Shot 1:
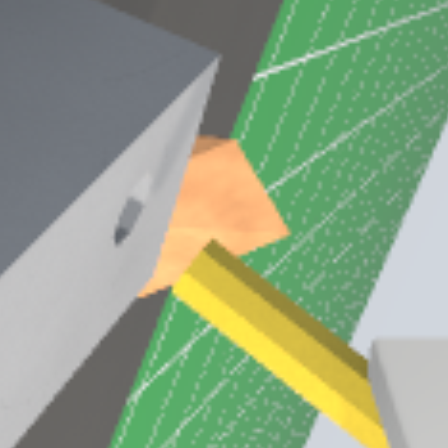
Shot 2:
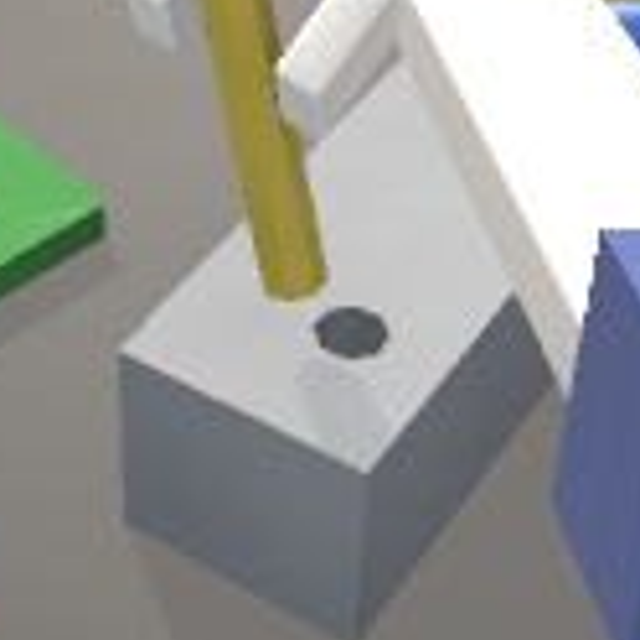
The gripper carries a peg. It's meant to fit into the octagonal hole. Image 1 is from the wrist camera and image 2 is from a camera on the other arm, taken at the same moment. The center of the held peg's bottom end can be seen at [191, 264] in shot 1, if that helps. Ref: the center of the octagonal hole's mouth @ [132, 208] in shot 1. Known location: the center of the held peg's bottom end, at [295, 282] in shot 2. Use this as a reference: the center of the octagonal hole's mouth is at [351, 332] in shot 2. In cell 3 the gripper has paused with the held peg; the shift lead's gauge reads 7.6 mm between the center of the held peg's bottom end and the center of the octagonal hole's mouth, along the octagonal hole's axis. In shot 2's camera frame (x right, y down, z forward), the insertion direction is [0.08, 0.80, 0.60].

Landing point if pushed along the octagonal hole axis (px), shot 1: [133, 236]
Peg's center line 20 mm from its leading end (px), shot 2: [264, 135]
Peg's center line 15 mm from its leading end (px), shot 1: [296, 348]
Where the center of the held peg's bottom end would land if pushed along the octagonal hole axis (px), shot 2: [293, 328]
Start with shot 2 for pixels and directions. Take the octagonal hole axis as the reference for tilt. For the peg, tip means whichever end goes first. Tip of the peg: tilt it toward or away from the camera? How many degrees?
Away, 9°
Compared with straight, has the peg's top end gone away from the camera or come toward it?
Away
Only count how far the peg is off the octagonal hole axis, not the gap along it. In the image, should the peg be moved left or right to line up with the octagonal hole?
Right
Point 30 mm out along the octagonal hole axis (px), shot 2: [363, 135]
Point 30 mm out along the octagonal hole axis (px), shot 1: [382, 328]
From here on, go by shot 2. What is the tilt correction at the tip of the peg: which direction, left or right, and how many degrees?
Left, 12°
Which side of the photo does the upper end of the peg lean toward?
The left.
